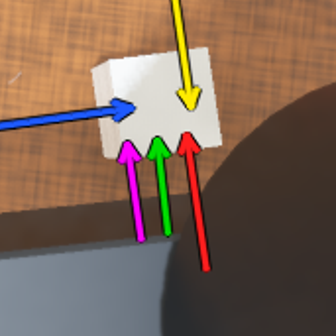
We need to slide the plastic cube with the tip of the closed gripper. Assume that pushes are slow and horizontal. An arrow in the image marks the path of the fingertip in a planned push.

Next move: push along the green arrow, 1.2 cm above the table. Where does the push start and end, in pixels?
From (168, 233) to (157, 140)

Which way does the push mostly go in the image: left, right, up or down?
up

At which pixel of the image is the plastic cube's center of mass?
(153, 105)

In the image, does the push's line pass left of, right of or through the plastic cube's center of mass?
Through it

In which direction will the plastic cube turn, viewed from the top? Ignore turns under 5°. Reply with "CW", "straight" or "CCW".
straight
